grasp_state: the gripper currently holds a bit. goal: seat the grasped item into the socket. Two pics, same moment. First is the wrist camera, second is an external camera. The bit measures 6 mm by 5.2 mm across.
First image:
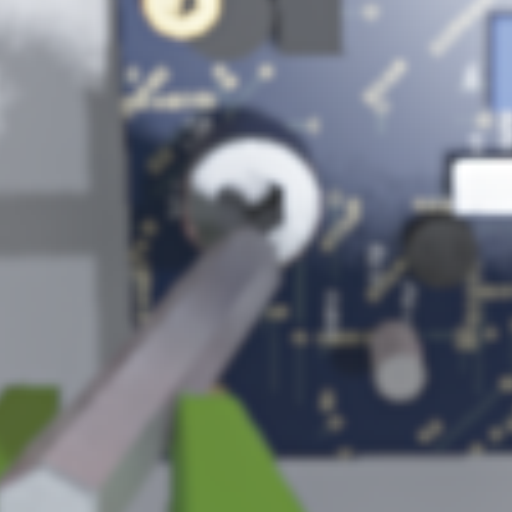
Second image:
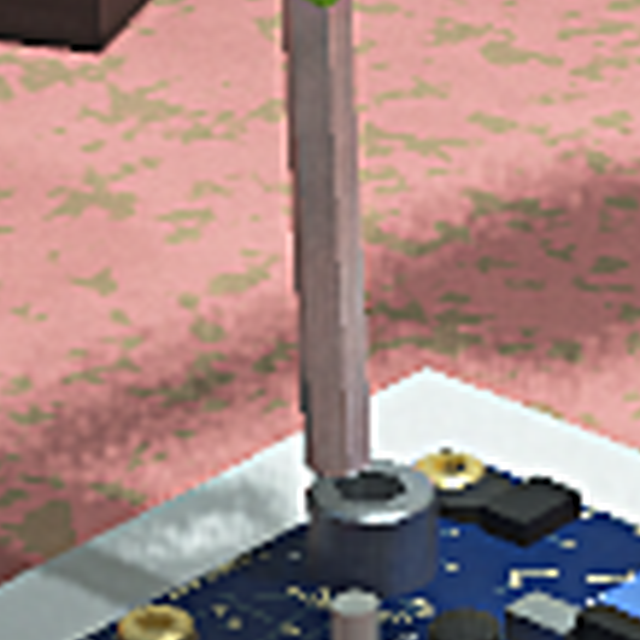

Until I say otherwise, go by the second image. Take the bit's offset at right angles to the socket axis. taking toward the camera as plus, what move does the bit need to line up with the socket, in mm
-2.4 mm

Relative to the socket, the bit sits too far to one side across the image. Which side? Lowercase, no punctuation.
left

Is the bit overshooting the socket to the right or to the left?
left

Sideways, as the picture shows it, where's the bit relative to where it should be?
Too far left

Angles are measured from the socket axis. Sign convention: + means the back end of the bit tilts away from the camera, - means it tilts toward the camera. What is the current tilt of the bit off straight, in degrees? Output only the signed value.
+12

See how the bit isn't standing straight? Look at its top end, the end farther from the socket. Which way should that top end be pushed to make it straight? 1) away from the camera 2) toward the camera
2

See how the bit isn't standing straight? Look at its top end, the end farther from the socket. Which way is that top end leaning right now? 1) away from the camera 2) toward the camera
1
